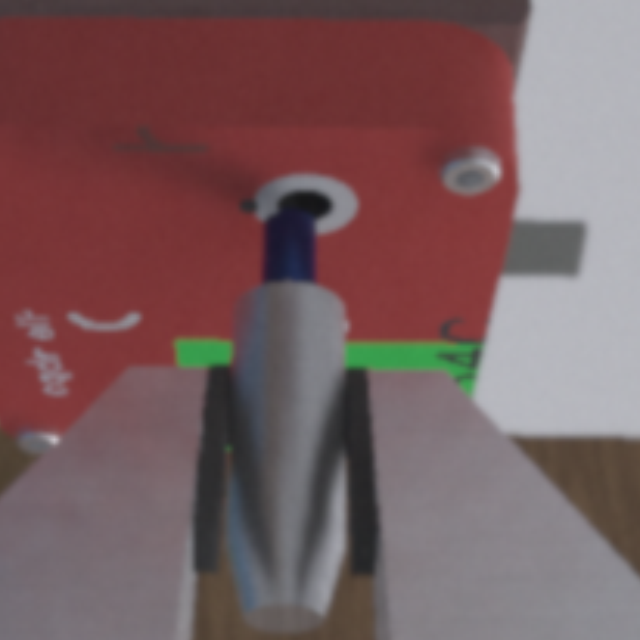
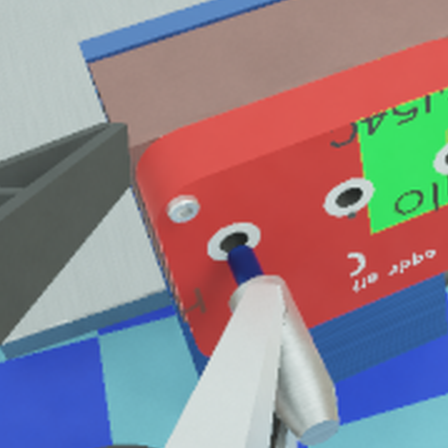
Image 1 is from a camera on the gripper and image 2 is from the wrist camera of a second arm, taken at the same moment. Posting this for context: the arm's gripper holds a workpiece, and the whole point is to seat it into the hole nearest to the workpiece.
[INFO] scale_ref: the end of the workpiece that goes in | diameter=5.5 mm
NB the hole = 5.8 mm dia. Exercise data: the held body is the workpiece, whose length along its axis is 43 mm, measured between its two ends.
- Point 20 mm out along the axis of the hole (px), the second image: (269, 321)
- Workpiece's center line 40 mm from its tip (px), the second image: (314, 419)
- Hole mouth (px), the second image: (234, 241)

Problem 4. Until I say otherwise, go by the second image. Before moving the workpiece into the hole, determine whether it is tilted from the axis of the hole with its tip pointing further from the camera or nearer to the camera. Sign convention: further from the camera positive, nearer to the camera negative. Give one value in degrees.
0.0

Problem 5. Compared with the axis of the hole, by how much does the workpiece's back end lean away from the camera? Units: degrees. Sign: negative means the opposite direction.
0.0
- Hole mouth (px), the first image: (305, 205)
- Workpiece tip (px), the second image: (238, 252)
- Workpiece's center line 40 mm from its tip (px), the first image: (284, 588)
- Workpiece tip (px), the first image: (289, 218)
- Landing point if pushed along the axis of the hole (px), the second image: (235, 246)

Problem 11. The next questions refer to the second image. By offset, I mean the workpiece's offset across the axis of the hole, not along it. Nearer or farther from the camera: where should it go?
nearer

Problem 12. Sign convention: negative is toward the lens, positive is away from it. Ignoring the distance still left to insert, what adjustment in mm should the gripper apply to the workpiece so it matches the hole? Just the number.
-1.5
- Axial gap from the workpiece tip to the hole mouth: 1.5 mm

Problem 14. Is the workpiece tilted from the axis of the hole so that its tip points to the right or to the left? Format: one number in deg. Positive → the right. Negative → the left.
0.0
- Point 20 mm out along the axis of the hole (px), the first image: (303, 378)
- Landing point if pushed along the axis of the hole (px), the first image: (290, 205)
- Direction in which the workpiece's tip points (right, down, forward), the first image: [0.03, -0.89, 0.45]
